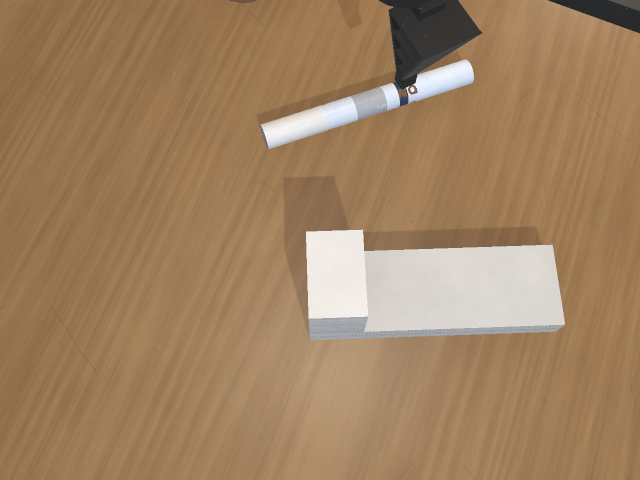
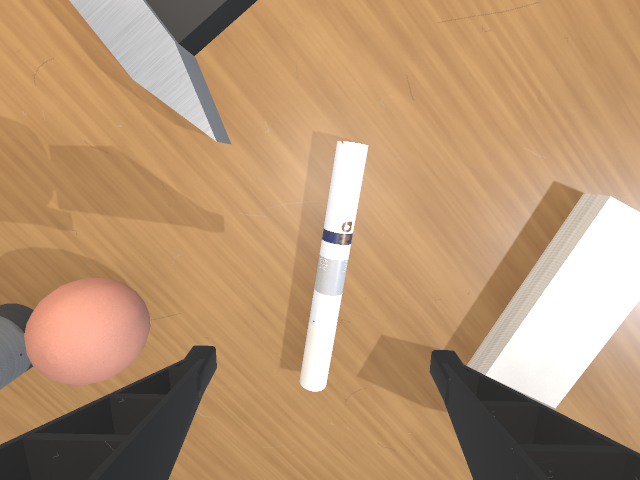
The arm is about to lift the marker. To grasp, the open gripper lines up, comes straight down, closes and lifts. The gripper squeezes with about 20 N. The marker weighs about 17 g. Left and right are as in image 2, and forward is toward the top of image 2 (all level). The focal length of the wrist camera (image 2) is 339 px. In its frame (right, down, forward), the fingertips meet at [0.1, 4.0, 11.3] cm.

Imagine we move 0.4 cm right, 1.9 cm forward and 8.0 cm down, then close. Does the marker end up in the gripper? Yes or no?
Yes
